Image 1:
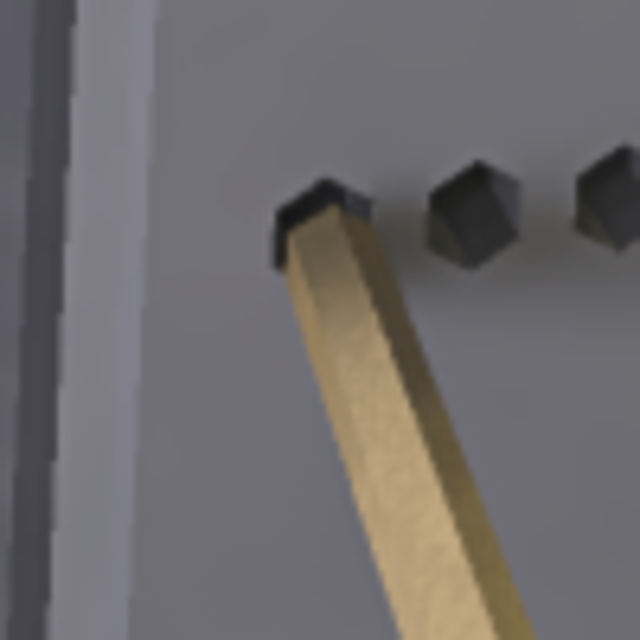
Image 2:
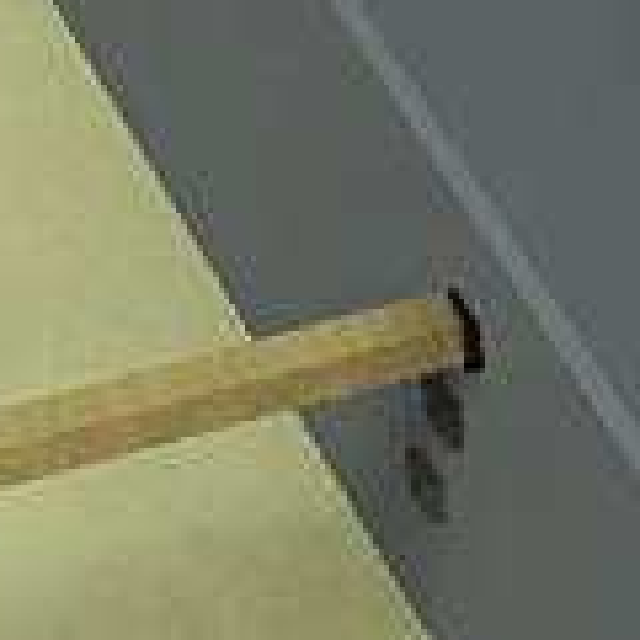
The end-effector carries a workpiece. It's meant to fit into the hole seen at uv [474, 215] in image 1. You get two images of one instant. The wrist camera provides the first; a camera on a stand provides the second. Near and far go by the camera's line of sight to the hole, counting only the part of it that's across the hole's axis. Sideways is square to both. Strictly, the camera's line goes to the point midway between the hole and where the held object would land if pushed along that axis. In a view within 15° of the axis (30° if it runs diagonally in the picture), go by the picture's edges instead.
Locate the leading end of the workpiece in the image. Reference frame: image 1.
(328, 249)

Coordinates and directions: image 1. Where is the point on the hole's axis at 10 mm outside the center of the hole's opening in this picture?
(525, 309)

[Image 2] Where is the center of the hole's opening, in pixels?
(443, 411)

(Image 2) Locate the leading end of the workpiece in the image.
(450, 327)

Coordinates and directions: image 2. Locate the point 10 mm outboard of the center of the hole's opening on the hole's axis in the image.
(302, 460)

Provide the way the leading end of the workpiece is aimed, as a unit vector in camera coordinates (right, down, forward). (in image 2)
[0.94, -0.25, 0.23]

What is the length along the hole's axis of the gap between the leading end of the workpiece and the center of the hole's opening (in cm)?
0.03 cm

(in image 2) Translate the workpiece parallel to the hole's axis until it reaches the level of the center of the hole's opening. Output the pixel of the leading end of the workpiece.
(455, 326)

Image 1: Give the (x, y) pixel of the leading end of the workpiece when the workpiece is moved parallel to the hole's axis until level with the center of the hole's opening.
(327, 246)

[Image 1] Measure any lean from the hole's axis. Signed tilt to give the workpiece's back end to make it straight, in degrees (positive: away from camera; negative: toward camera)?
-4°

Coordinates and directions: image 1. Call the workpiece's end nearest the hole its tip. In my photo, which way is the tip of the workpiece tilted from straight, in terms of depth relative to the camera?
Toward the camera

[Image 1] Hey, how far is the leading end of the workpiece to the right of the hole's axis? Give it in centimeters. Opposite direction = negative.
-0.76

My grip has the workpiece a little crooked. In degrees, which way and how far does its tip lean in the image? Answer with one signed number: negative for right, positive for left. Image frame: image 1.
-2°

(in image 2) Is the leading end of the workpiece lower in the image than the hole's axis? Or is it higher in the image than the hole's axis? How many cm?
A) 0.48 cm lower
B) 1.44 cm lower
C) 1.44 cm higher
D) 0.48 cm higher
D
